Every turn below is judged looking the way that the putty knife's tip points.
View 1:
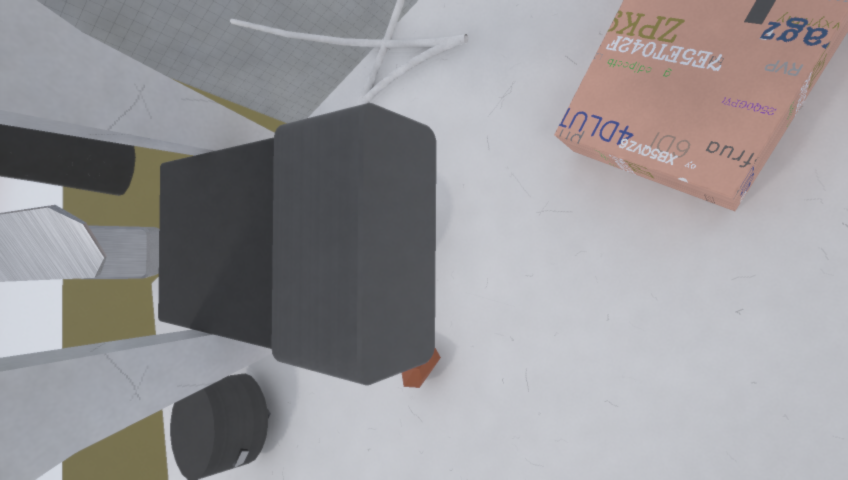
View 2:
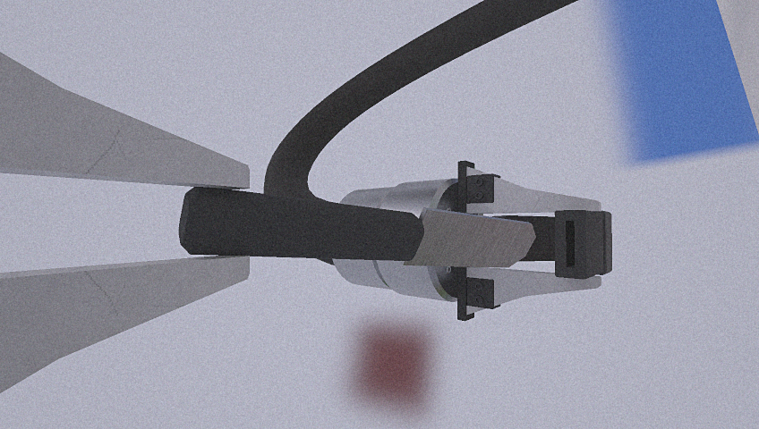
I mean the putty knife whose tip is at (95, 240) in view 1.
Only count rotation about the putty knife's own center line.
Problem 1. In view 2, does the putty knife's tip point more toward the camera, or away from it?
Away
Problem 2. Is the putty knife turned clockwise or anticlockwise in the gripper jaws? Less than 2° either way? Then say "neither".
Clockwise
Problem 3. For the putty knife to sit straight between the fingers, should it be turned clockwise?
No
